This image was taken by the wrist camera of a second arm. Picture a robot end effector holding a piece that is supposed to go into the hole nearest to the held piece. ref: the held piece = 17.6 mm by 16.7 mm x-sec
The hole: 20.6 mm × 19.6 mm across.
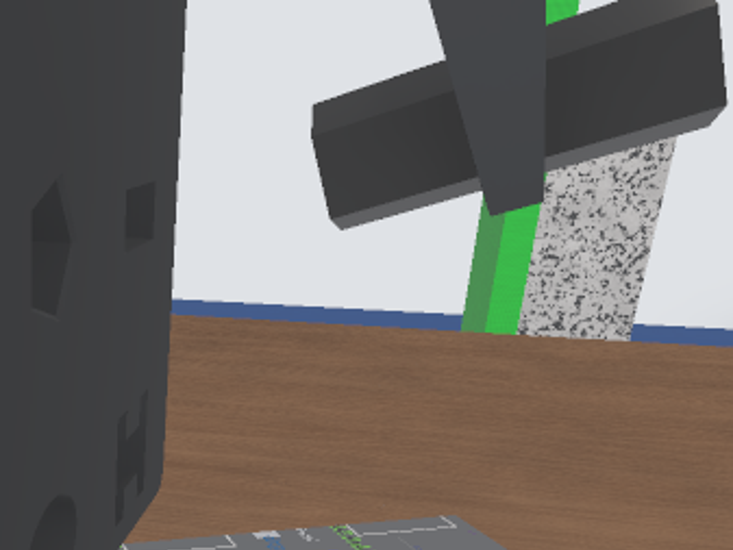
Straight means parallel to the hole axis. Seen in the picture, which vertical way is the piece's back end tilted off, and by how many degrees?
Up, 18°
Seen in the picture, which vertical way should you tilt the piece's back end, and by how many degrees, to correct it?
Down, 18°
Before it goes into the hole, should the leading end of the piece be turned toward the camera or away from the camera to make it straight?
toward
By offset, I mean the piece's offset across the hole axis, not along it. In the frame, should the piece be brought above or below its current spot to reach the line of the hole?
Below
